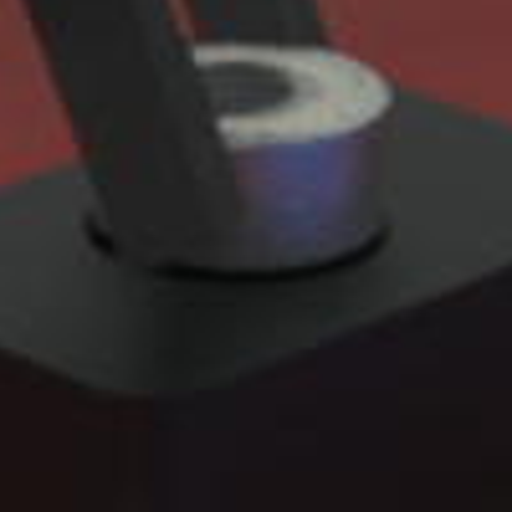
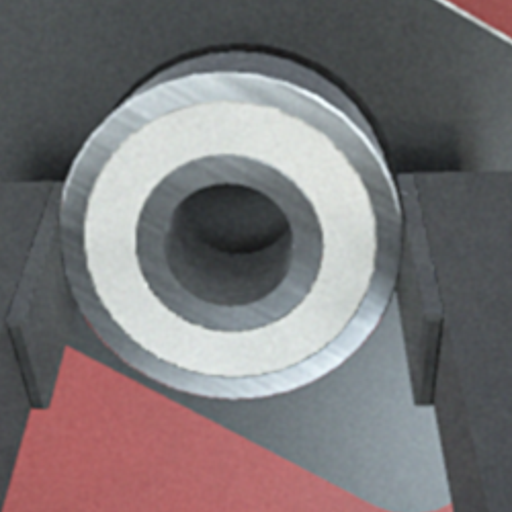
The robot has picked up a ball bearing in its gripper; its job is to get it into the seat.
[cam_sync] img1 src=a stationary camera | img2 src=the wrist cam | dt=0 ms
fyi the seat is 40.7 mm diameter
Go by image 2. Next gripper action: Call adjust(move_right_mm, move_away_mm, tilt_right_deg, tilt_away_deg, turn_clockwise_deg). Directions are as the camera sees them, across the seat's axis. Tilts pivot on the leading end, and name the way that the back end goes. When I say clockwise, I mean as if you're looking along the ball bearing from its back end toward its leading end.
adjust(0.2, 0.2, 0, 0, 0)
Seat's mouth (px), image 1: (237, 223)
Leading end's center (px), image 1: (239, 212)
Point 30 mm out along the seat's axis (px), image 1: (238, 14)
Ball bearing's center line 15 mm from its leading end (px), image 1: (240, 108)
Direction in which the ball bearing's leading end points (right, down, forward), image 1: [-0.05, 0.87, 0.49]
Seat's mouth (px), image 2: (241, 199)
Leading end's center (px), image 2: (239, 201)
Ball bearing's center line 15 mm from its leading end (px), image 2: (230, 238)
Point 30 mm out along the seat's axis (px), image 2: (222, 282)
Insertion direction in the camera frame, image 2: [0.07, -0.30, 0.95]
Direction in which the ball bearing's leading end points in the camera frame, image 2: [0.07, -0.30, 0.95]
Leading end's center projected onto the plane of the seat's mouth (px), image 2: (240, 198)
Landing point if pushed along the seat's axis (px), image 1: (239, 223)
